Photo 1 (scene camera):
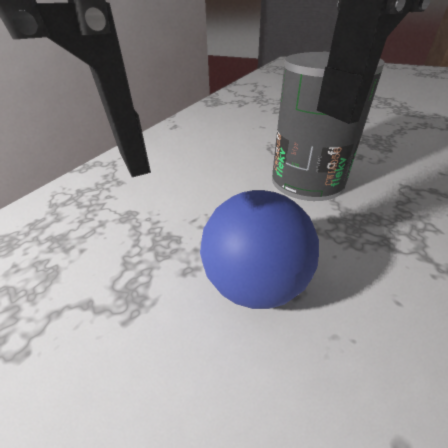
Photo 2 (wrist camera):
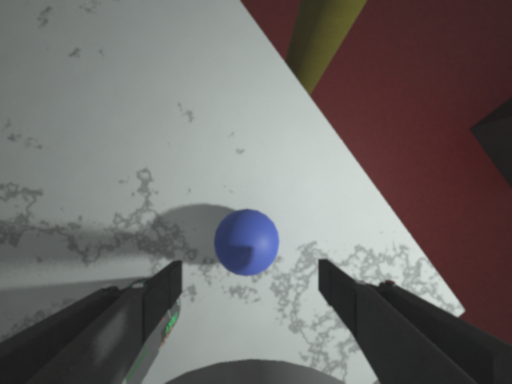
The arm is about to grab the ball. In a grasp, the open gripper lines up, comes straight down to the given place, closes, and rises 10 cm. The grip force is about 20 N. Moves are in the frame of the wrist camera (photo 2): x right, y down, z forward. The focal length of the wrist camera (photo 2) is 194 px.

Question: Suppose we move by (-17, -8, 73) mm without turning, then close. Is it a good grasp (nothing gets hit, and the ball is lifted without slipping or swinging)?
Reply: Yes.
